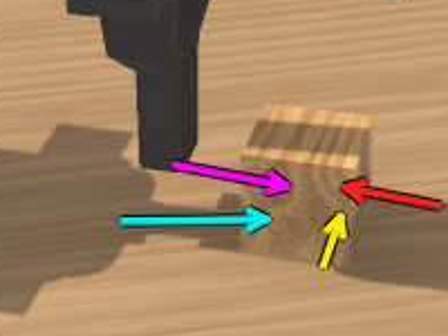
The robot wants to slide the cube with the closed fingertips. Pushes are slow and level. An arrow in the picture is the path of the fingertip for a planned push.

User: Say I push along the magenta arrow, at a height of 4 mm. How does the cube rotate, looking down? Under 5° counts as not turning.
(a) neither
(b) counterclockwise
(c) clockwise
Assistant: c
